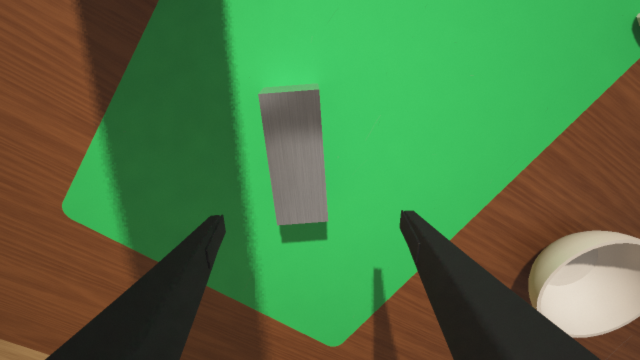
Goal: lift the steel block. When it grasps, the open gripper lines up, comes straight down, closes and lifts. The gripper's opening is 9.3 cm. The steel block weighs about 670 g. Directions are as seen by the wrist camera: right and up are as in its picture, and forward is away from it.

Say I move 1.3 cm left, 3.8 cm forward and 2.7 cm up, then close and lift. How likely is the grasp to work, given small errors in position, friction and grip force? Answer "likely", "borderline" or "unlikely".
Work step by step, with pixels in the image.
Open fingertips: [221, 174] and [365, 171]
Their height above the table: 2.9 cm
Way in: clear.
Between the pads: nothing. They close 0.3 cm short of it.
Answer: unlikely

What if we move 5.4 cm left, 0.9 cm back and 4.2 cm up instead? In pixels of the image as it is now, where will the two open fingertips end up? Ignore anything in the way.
[111, 140] and [298, 137]

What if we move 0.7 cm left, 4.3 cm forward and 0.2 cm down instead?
[233, 218] and [373, 214]

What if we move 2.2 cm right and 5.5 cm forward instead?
[280, 212] and [412, 209]

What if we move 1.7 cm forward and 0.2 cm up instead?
[233, 215] and [393, 211]

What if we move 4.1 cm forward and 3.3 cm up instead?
[243, 164] and [384, 161]

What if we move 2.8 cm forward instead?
[238, 217] and [388, 213]

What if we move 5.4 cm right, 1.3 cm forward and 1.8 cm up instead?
[327, 188] and [488, 184]

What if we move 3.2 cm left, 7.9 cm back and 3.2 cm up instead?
[33, 149] and [356, 142]
